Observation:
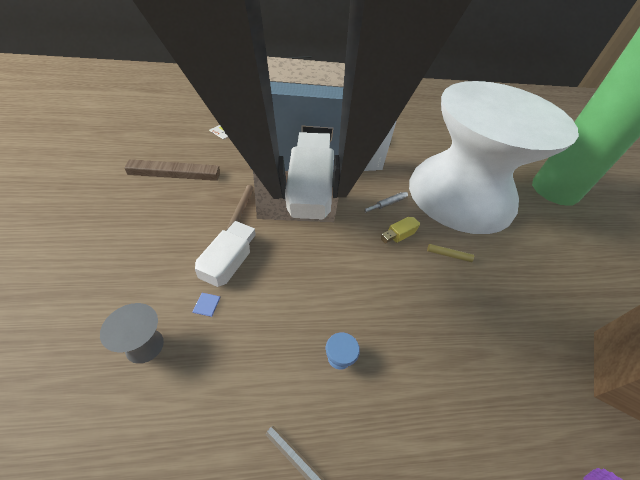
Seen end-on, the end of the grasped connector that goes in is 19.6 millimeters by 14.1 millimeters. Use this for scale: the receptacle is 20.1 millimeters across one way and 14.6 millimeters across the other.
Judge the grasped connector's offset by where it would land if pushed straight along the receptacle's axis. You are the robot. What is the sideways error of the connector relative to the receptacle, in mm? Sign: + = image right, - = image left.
-1 mm
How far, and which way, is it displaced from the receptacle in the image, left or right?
1 mm left
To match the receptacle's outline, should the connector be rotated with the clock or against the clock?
with
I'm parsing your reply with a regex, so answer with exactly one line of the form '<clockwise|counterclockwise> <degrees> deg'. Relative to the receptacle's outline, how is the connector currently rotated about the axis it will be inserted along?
counterclockwise 5 deg
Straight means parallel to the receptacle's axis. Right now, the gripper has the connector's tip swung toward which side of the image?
Right
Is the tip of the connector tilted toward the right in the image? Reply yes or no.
yes
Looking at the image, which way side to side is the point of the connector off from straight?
Right
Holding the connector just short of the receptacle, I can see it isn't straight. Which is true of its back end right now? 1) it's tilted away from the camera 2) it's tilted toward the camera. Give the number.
1
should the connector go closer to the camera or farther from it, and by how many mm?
farther from the camera, 6 mm
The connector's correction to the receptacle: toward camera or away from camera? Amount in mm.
Away from camera, 6 mm.
